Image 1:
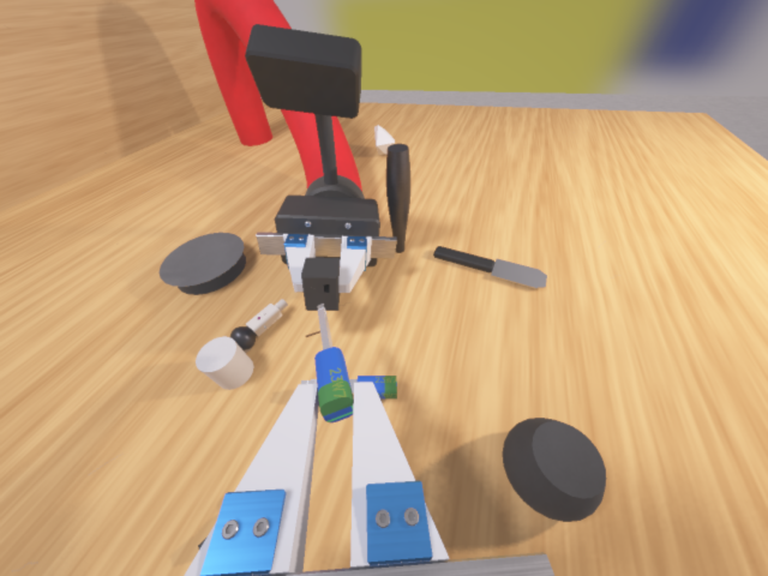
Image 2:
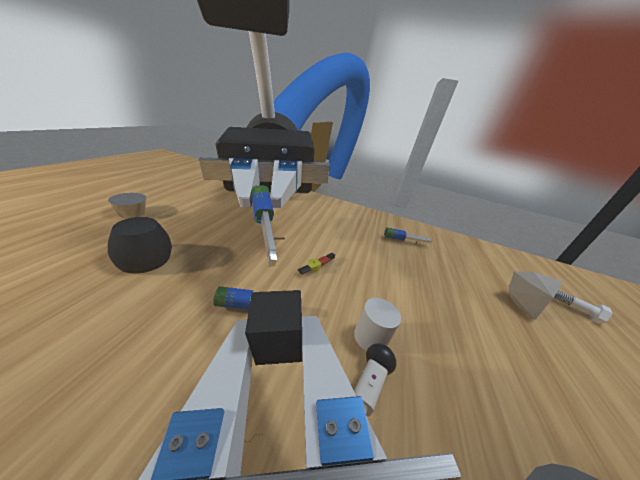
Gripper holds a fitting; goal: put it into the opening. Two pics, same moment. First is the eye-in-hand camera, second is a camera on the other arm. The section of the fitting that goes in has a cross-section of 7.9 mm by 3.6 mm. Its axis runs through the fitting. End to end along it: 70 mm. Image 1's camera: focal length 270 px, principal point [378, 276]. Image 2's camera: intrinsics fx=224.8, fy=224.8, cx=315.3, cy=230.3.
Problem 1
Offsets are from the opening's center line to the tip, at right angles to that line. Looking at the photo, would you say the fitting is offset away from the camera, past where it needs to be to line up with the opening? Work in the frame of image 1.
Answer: No
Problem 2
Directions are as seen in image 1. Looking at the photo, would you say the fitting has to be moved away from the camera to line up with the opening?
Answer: Yes
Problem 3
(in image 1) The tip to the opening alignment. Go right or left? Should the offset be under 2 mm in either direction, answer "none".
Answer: none
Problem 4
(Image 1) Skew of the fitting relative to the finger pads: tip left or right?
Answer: left
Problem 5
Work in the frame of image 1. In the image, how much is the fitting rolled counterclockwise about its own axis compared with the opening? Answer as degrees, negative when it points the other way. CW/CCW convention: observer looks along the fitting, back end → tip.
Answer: 14
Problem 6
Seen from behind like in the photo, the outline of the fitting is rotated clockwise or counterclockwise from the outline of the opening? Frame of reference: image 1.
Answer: counterclockwise
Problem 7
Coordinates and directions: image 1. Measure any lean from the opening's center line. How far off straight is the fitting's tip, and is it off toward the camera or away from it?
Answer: 11°, away from the camera
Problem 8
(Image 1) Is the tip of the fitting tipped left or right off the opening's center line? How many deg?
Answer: left, 10°
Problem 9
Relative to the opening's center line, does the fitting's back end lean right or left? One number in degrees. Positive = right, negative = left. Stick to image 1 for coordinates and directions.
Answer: 10
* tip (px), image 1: [321, 308]
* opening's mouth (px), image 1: [326, 288]
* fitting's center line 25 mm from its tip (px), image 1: [326, 336]
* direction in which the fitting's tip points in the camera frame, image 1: [-0.27, -0.49, 0.83]
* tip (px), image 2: [273, 263]
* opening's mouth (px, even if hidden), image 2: [269, 302]
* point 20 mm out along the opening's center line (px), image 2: [272, 273]
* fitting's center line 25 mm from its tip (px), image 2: [267, 233]
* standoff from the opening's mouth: 24.1 mm
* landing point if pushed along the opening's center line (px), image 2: [270, 297]
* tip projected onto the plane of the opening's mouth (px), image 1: [325, 283]
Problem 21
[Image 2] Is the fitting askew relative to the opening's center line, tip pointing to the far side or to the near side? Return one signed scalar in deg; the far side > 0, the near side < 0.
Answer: 7
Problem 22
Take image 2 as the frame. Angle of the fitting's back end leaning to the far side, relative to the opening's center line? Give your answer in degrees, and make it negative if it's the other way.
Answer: -7
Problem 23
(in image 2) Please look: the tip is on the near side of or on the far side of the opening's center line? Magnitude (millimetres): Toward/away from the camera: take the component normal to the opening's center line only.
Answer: near side, 4.5 mm
